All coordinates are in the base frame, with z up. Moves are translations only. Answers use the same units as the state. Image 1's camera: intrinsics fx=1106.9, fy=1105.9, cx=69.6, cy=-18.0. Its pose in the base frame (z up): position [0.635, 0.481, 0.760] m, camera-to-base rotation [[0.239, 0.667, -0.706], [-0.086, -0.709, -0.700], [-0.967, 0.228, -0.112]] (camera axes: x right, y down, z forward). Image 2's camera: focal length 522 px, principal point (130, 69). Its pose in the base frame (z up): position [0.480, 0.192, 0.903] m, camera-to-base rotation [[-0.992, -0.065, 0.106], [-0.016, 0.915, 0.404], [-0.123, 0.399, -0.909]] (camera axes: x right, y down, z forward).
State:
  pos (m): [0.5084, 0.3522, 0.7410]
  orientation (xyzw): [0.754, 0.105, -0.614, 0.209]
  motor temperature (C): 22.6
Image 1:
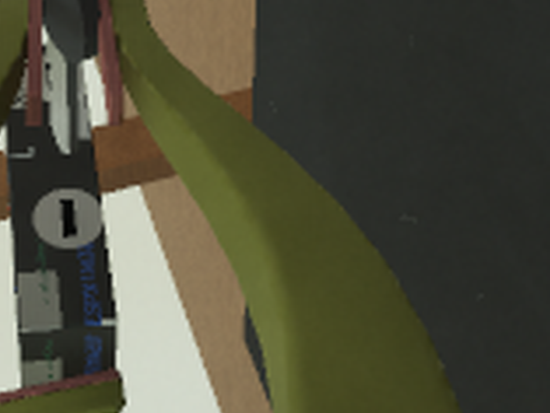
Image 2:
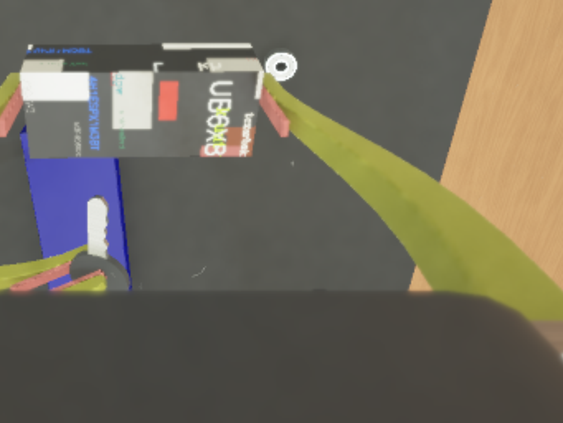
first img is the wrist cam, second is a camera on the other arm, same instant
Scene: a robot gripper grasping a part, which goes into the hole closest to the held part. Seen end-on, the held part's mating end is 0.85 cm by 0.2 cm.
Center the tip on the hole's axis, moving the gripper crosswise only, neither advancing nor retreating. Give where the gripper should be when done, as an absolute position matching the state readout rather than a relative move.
[0.5061, 0.3521, 0.7396]

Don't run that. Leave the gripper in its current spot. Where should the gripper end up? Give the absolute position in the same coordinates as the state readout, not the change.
[0.5084, 0.3522, 0.7410]

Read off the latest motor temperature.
22.6 C
